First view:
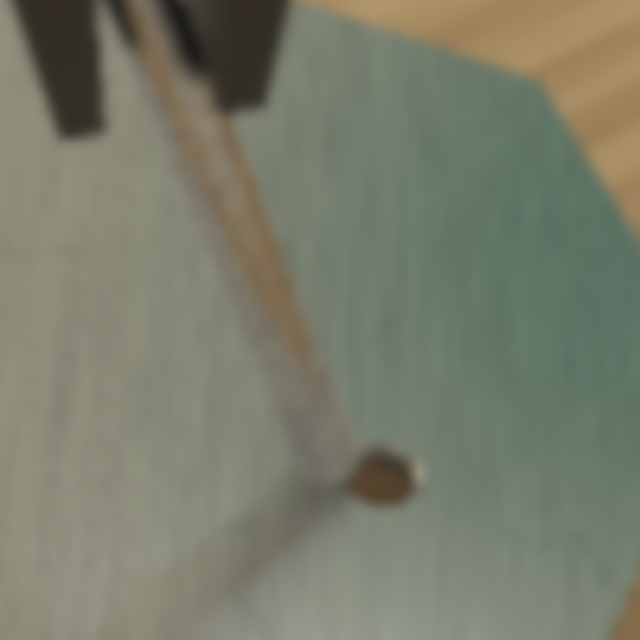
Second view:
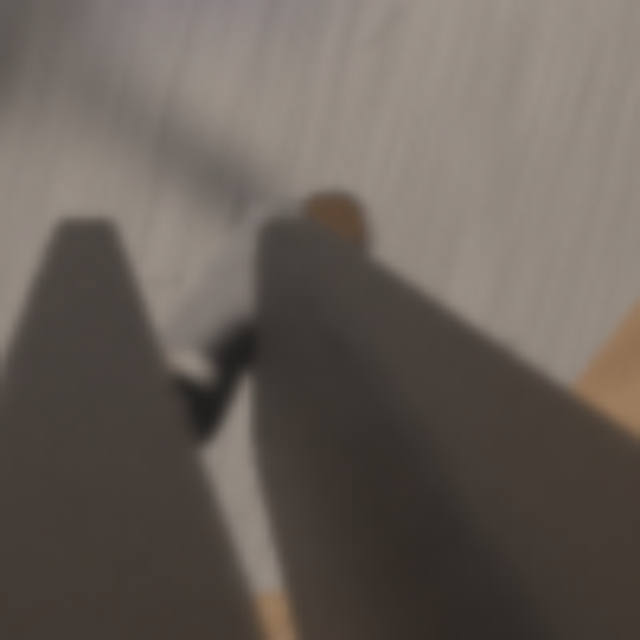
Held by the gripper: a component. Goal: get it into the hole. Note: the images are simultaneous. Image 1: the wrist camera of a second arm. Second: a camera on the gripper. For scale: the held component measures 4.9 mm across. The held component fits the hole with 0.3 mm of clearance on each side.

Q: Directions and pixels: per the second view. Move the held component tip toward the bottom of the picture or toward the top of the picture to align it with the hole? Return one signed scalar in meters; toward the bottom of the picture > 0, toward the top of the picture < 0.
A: 0.0008
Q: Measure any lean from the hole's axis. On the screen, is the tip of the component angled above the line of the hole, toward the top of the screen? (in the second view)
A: No
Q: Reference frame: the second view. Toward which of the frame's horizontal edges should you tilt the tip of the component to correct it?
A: Toward the top edge
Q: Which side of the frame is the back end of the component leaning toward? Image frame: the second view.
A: Left
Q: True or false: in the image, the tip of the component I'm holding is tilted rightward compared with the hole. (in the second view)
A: True
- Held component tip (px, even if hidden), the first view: (331, 466)
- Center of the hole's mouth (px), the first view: (381, 474)
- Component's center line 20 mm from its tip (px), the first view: (258, 283)
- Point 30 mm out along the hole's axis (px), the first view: (414, 202)
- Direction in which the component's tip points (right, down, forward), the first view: [0.31, 0.65, 0.69]
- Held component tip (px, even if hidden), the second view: (279, 227)
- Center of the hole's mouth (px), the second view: (330, 234)
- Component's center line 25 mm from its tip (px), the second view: (242, 289)
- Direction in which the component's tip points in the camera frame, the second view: [0.23, -0.02, 0.97]
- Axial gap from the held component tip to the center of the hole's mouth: 0.0008 m
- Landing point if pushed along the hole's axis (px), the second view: (277, 224)
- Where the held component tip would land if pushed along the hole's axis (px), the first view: (331, 472)
